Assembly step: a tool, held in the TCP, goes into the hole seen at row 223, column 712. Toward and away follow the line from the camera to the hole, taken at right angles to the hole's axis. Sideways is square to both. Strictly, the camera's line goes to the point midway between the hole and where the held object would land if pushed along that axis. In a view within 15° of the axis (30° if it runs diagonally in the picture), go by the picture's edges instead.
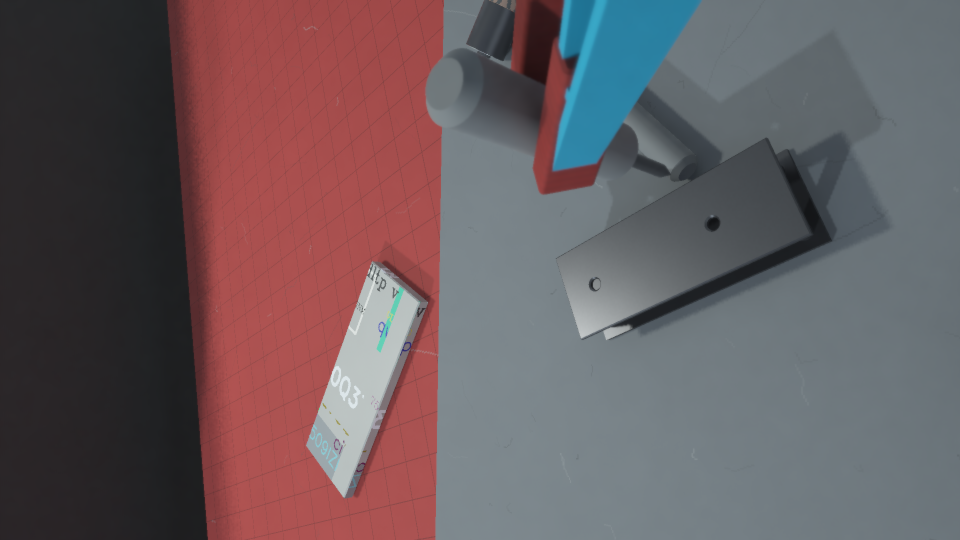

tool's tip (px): x=669, y=174
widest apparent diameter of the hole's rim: 13 px
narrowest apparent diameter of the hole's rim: 12 px
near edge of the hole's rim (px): x=718, y=225
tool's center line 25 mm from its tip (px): x=612, y=151
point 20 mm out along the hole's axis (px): x=680, y=214
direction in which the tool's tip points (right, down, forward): [0.66, 0.07, 0.75]
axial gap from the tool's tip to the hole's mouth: 61.8 mm
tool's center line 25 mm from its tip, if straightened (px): x=605, y=150
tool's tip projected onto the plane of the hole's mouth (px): x=777, y=213

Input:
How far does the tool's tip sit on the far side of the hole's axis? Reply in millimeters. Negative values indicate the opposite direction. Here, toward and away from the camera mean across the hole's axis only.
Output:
-17.6

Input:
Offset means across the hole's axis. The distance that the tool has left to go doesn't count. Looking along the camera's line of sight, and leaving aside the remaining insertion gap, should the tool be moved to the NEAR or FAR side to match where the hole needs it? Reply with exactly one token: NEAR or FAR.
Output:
FAR

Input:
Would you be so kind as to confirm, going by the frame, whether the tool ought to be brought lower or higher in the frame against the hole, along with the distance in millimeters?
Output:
Lower, 8.5 mm

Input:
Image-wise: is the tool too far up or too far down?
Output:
Too far up

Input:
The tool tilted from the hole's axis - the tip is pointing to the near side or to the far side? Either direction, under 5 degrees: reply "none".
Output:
none
